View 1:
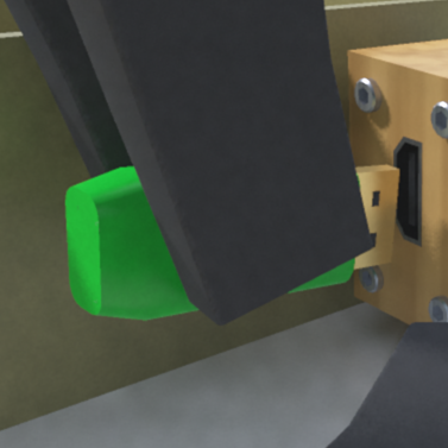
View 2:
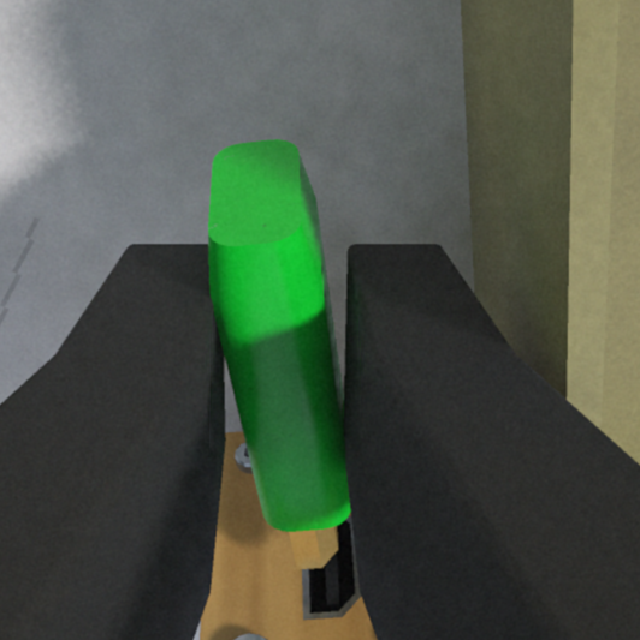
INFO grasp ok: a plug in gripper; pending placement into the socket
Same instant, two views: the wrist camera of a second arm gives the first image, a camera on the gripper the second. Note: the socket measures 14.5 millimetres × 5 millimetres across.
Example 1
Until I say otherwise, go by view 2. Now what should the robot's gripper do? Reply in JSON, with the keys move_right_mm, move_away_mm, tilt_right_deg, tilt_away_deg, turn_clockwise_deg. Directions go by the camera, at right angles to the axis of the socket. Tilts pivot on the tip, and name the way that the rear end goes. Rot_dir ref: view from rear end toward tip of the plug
{"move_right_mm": 1.0, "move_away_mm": -2.1, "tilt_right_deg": 2, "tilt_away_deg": 6, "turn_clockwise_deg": 0}
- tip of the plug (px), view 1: (386, 212)
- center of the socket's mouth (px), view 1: (407, 190)
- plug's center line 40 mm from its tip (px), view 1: (128, 245)
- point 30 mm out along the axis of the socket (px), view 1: (230, 233)
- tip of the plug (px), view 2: (316, 515)
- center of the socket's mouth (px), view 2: (330, 559)
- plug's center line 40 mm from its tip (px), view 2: (264, 239)
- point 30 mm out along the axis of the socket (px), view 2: (306, 352)
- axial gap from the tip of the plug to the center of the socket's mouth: 5.1 mm
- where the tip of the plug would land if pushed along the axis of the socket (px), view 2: (319, 545)
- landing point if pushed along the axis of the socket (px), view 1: (412, 205)

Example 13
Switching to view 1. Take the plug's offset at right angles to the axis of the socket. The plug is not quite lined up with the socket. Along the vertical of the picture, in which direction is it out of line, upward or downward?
Downward
